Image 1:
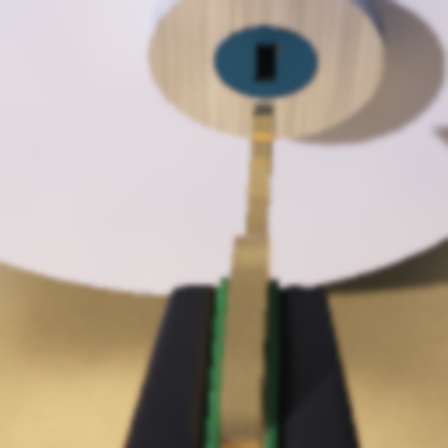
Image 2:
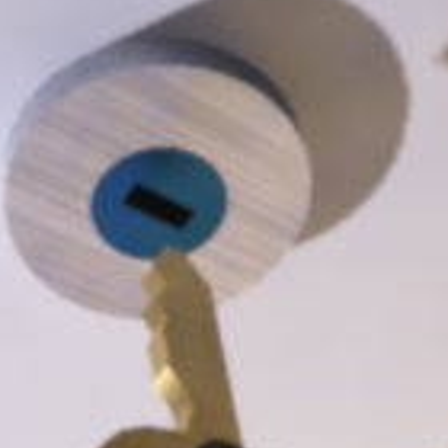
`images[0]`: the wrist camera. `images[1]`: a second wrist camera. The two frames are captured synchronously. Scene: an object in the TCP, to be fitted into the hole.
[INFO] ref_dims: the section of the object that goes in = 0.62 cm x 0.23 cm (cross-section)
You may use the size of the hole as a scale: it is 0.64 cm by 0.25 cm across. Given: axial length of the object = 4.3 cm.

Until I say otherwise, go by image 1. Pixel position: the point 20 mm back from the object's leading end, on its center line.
[254, 262]
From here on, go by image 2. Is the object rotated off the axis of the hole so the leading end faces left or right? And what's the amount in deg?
0.6° left
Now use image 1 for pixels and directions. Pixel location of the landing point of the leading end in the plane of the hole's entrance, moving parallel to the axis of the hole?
[265, 63]
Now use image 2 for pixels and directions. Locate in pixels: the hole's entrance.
[159, 207]
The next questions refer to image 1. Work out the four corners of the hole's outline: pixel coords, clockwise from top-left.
[255, 43], [278, 43], [275, 82], [254, 81]
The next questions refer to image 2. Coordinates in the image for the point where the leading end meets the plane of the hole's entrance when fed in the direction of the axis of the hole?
[159, 207]
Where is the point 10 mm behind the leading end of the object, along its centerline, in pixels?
[183, 347]
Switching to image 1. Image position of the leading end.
[264, 108]
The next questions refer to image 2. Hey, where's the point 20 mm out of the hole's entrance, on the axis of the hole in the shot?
[186, 373]
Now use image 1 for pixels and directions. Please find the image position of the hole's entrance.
[266, 63]
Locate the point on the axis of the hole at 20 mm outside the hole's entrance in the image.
[261, 203]
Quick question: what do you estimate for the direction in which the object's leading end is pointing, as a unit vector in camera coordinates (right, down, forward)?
[0.03, -0.77, 0.64]
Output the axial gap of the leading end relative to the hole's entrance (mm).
7
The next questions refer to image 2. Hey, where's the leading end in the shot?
[168, 258]
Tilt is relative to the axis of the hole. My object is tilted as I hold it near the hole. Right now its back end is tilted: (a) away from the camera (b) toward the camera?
a
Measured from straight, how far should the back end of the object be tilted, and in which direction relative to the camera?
2.4°, toward the camera
